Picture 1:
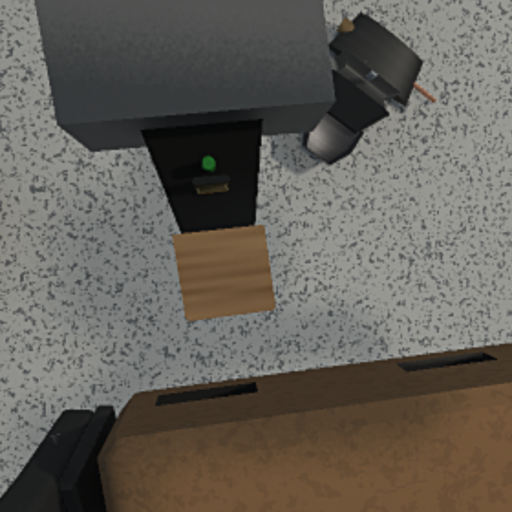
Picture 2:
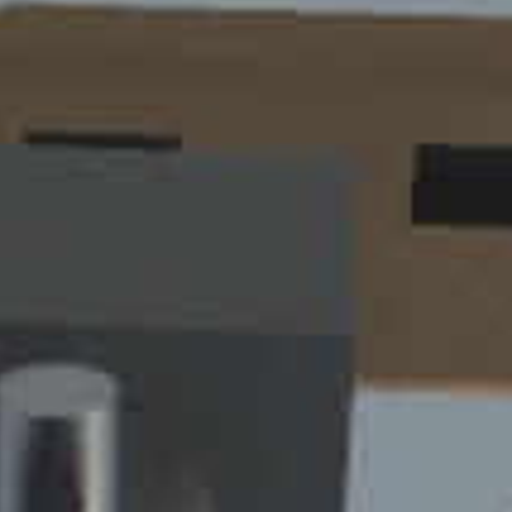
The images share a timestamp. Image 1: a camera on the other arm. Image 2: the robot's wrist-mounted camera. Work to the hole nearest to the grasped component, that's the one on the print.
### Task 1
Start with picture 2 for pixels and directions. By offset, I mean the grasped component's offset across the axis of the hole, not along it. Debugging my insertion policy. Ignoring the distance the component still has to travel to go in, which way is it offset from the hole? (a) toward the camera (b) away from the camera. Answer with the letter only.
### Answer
a
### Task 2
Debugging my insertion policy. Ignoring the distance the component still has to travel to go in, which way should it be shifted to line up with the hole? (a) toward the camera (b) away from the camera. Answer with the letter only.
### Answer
b
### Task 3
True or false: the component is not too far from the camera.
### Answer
True
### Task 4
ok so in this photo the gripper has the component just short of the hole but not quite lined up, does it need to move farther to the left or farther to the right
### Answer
farther to the left
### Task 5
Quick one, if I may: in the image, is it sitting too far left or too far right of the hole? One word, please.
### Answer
right
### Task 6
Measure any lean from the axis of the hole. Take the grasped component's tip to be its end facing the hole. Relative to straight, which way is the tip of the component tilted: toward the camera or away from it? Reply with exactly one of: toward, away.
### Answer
away
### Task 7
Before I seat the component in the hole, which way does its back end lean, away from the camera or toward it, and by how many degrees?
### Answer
Toward the camera, by 2 degrees.
